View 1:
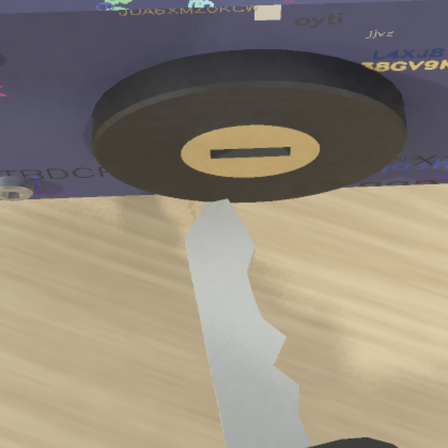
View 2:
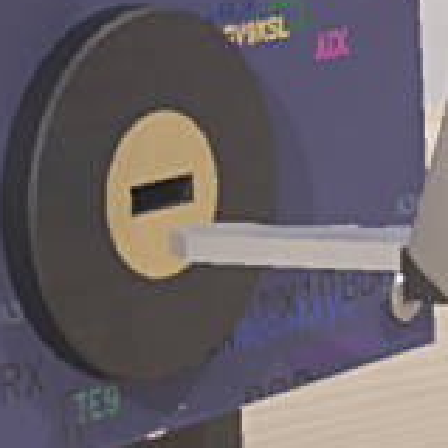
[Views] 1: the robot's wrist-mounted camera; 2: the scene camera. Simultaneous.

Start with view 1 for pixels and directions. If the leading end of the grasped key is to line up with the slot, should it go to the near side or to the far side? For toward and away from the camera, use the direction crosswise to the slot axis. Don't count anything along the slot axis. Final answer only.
near side
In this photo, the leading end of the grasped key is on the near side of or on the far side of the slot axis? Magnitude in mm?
2.7 mm to the far side
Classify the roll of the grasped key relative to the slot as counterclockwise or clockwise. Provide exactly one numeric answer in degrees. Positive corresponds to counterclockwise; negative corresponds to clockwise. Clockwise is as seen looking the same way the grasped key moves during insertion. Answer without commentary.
-0.8
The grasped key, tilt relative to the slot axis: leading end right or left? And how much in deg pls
10.7° left
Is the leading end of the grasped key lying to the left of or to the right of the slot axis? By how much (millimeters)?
3.5 mm left
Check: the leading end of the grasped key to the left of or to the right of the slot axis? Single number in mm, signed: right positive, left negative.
-3.5
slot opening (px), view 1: (250, 152)
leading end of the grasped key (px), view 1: (216, 204)
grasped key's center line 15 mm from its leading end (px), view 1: (251, 360)
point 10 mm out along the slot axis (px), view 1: (254, 254)
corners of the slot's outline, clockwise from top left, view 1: (209, 149), (291, 146), (290, 155), (210, 158)
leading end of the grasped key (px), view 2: (176, 238)
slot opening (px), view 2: (162, 194)
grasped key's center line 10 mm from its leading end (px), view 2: (288, 243)
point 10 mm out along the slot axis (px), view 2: (259, 201)
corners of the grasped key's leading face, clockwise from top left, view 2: (168, 227), (182, 222), (183, 249), (169, 254)
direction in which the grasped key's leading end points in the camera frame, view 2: [-0.92, -0.02, 0.39]
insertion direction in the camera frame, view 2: [-0.83, -0.04, 0.56]
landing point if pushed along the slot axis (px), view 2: (135, 235)
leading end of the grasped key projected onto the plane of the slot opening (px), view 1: (215, 164)
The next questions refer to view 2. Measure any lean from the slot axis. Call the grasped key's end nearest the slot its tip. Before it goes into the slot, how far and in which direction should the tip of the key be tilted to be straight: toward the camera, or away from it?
10.5° away from the camera
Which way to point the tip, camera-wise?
Away from the camera.
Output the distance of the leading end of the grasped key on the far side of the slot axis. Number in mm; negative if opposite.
-2.8
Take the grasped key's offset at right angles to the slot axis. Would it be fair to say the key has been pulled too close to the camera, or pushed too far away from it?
pulled
